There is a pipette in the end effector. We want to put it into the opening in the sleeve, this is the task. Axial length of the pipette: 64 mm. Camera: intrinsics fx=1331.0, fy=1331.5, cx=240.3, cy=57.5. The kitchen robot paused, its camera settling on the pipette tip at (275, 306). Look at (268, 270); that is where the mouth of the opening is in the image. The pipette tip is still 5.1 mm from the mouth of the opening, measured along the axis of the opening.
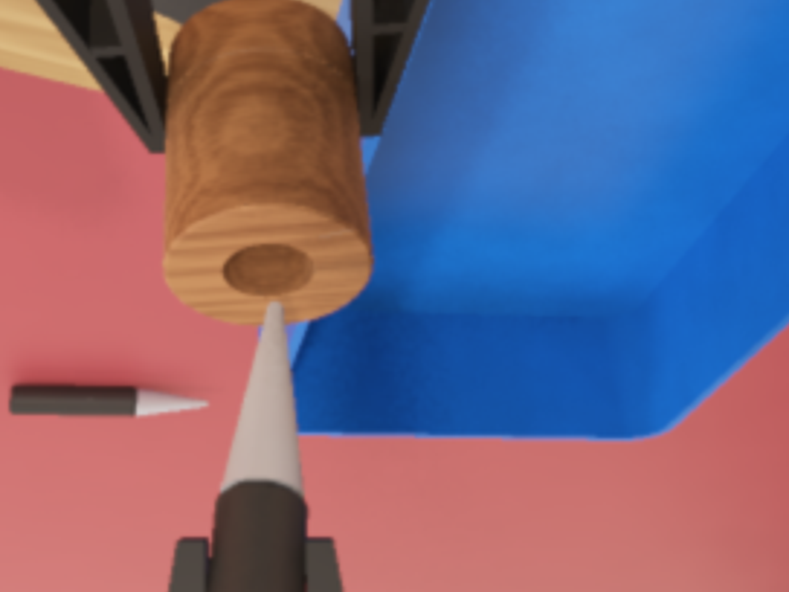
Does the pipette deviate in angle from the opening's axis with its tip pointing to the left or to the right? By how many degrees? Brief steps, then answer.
Tip at (275, 306)
30 mm back along its center line: (257, 562)
If it were straight, that would be at (287, 563)
The difference has a component of 29.6 px to the left
At about 10.03 px/mm, that's 29.6 / 10.03 = 3.0 mm
Its back end leans asin(3.0 / 30) = 6° that way, so its tip points to the right
=> 6° right
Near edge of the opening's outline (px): (267, 243)
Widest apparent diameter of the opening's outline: 92 px
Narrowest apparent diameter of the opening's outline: 53 px
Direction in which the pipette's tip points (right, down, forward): [0.08, -0.72, 0.69]
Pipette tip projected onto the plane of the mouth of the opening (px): (274, 269)
